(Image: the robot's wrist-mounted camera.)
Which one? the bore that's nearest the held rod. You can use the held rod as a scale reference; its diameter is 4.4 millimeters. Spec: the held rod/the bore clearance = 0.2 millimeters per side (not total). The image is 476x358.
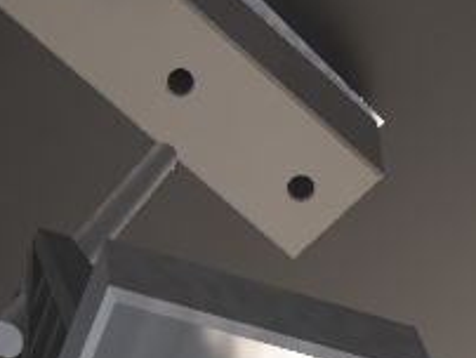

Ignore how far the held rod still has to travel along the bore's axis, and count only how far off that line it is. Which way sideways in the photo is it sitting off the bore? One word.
right

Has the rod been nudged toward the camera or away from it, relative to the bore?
Away from it

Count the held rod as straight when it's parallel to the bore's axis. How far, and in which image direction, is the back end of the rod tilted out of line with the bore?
10° to the left

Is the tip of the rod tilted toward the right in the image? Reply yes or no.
yes

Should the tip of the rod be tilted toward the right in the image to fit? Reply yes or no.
no
